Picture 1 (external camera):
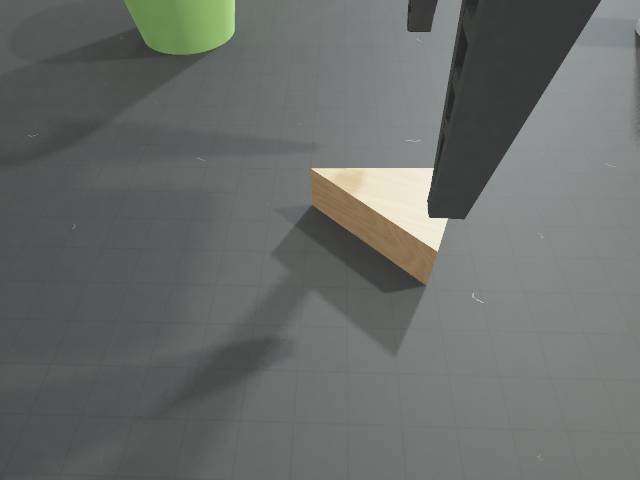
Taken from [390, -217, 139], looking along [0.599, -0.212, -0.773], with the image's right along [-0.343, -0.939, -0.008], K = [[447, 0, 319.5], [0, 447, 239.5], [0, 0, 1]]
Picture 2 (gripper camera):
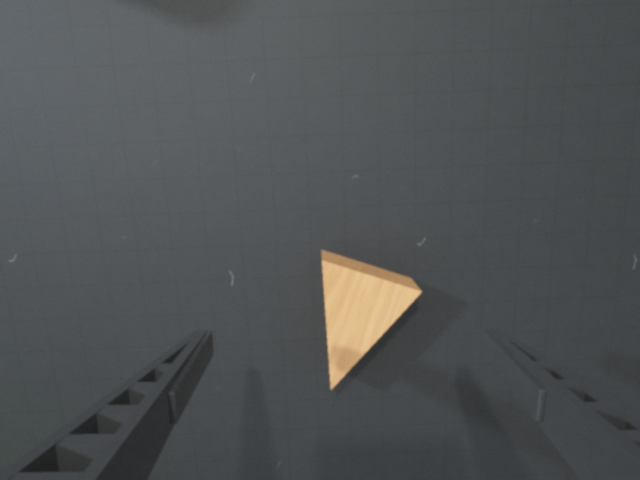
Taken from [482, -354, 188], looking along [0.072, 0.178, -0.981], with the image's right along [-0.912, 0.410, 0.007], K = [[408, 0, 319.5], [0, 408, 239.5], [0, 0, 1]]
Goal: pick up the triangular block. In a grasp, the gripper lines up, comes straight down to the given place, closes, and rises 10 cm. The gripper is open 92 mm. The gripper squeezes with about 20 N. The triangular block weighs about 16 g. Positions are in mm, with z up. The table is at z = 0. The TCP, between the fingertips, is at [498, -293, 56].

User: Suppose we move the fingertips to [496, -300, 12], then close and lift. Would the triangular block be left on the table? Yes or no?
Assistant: No

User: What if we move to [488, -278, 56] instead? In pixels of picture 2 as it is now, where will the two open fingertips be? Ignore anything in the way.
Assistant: [258, 369] and [520, 367]

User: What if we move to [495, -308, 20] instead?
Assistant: [223, 272] and [440, 271]

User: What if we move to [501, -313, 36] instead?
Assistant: [195, 279] and [434, 278]

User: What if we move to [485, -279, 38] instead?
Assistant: [270, 341] and [505, 340]

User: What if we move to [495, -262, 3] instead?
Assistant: [274, 346] and [463, 345]

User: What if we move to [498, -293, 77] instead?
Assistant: [195, 373] and [506, 371]

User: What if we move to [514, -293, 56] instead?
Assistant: [171, 360] and [435, 358]
